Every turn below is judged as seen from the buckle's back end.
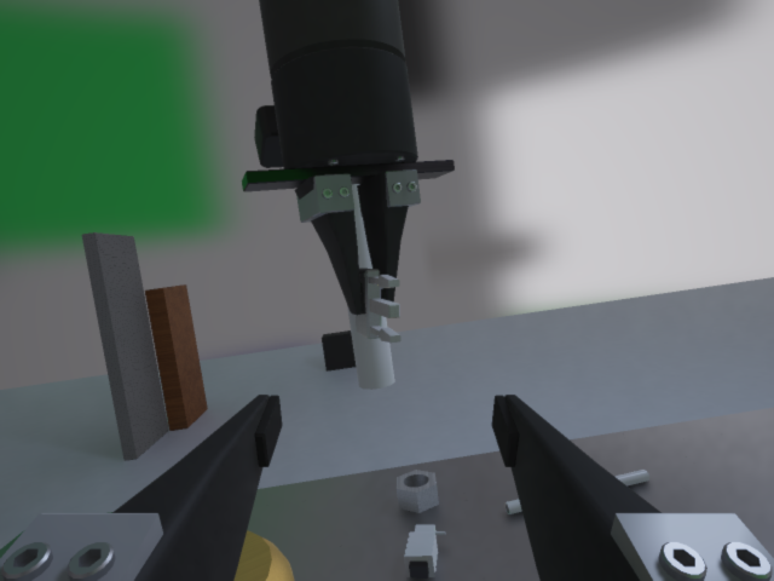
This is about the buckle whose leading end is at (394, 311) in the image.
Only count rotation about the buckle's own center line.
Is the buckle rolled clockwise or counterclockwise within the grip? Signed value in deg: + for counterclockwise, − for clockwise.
5
